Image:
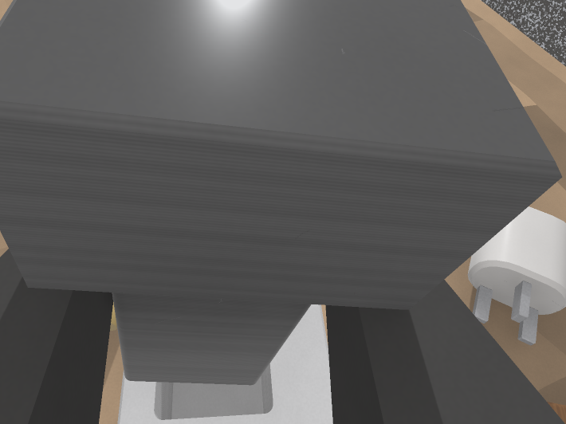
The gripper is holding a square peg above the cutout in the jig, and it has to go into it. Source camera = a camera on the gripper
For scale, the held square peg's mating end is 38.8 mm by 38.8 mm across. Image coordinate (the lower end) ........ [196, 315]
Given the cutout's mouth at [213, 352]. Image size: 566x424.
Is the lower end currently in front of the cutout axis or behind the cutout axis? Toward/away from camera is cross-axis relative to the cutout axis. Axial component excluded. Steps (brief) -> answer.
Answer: Lower end at [196, 315], cutout at [213, 352]
Gap along the axis ≈ 32.1 mm
Pushed straight in, it lands at [202, 345]
Its miss has a component of 8.8 px away from the viewer
Scale that way ≈ 2.85 px/mm
Offset = 8.8 / 2.85 = 3.1 mm
Answer: behind

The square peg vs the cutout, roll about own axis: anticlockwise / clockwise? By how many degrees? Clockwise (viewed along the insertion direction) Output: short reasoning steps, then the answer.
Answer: Across its lower end, its midline runs from [134, 311] to [256, 318]
Matched to the cutout, that would run from [133, 315] to [256, 315]
So it's rolled about 3° clockwise
Answer: clockwise, 3 deg

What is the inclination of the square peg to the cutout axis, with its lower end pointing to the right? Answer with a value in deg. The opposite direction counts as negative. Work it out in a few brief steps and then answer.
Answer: Lower end at [196, 315]
50 mm back along its center line: [213, 237]
If it were straight, that would be at [183, 238]
The difference has a component of 29.7 px to the right
At about 4.33 px/mm, that's 29.7 / 4.33 = 6.9 mm
Its back end leans asin(6.9 / 50) = 8° that way, so its lower end points to the left
Answer: -8

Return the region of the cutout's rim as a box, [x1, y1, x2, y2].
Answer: [153, 295, 274, 420]

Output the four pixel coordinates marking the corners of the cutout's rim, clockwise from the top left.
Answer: [161, 300], [264, 295], [274, 413], [153, 420]
